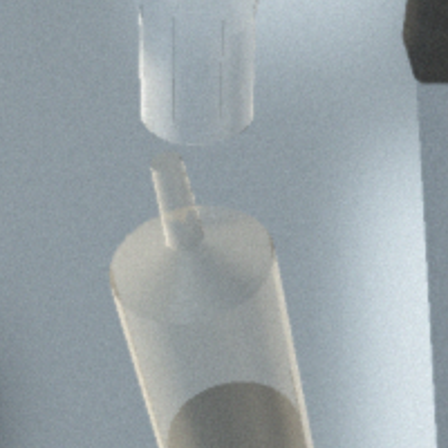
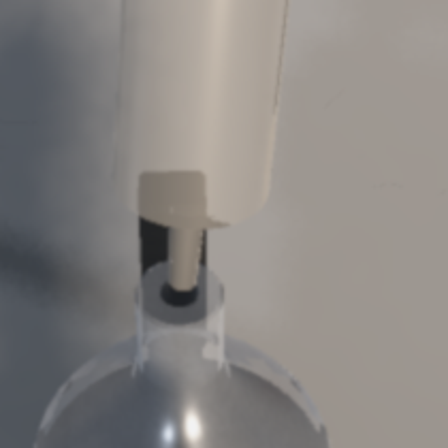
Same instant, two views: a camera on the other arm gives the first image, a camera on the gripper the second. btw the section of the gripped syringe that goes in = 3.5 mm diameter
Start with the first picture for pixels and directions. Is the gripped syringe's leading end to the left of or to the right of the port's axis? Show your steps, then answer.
Tip at (166, 161), port at (196, 117)
Gap along the axis ≈ 4.7 mm
Pushed straight in, it lands at (165, 116)
Its miss has a component of 31.0 px to the left
Scale that way ≈ 11.78 px/mm
Offset = 31.0 / 11.78 = 2.6 mm
Final answer: Left
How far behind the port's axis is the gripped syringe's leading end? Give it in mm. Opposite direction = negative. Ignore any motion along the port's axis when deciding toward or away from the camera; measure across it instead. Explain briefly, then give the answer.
The first picture: tip at (166, 161), port at (196, 117)
The second picture: tip at (182, 281), port at (179, 291)
Let g be the gap along the axis, d the offset away from the first picture's camera, and s the offset to the right in the first picture
s ≈ -2.6 mm
In the first picture it looks 3.8 mm out along the axis: 0.84 g - 0.54 d - 0.01 s = 3.8
In the second picture it looks 0.3 mm across the axis (right is positive): 1.0 d - 0.03 s = 0.3
Solving: g = 4.6 mm, d = 0.2 mm
Final answer: 0.2
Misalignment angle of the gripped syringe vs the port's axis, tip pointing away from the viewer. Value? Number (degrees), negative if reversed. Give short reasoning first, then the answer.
Tip at (166, 161)
30 mm back along its center line: (222, 388)
If it were straight, that would be at (168, 410)
The difference has a component of 17.5 px away from the viewer
At about 7.04 px/mm, that's 17.5 / 7.04 = 2.5 mm
Its tail end leans asin(2.5 / 30) = 5° that way, so its tip points toward the viewer
Final answer: -5
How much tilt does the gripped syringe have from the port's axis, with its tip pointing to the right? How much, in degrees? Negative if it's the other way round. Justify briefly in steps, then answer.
Tip at (166, 161)
30 mm back along its center line: (222, 388)
If it were straight, that would be at (168, 410)
The difference has a component of 54.3 px to the right
At about 10.05 px/mm, that's 54.3 / 10.05 = 5.4 mm
Its tail end leans asin(5.4 / 30) = 10° that way, so its tip points to the left
Final answer: -10
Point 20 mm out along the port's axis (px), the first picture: (195, 298)
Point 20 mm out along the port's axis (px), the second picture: (177, 153)
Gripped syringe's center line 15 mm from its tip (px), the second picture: (192, 157)
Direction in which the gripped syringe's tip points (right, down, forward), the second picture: [-0.06, 0.91, 0.41]
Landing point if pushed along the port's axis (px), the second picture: (182, 311)
